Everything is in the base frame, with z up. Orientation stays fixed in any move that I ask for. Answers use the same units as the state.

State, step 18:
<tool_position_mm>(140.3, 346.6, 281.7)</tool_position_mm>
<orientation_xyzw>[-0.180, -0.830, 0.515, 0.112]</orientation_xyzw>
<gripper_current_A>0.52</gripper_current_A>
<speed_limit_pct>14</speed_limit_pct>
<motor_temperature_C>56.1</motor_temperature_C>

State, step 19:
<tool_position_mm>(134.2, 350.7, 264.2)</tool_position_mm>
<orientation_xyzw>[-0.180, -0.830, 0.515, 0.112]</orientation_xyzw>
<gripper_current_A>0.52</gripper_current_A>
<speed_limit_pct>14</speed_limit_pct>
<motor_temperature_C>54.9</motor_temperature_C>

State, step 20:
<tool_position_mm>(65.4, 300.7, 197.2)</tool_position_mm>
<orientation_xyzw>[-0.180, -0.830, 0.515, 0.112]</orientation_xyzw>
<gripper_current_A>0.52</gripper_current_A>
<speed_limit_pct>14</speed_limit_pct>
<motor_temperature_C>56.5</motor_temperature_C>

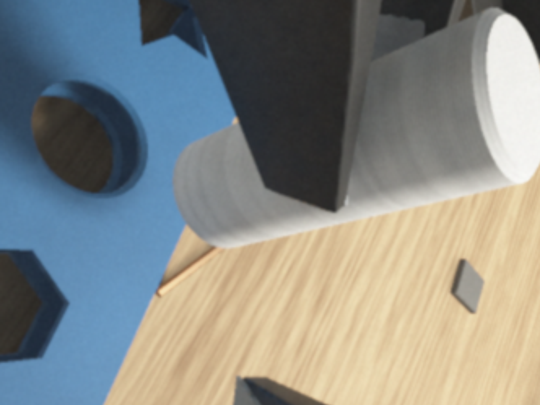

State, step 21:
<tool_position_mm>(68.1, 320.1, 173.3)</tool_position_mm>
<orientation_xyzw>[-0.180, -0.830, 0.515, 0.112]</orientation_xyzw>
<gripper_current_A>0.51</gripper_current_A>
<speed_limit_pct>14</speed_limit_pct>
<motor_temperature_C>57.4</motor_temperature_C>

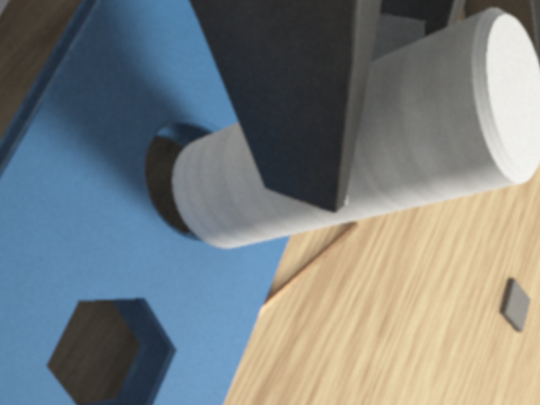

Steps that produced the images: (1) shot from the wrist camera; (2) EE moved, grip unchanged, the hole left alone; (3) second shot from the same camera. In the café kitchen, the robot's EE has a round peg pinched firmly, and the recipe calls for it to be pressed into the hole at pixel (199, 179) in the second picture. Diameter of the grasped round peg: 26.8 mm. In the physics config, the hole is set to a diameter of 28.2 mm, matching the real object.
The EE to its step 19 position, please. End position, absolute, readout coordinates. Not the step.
(134.2, 350.7, 264.2)
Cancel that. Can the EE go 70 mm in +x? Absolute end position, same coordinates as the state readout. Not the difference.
(138.1, 320.1, 173.3)
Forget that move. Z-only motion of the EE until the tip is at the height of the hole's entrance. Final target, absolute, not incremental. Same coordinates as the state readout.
(68.1, 320.1, 170.3)
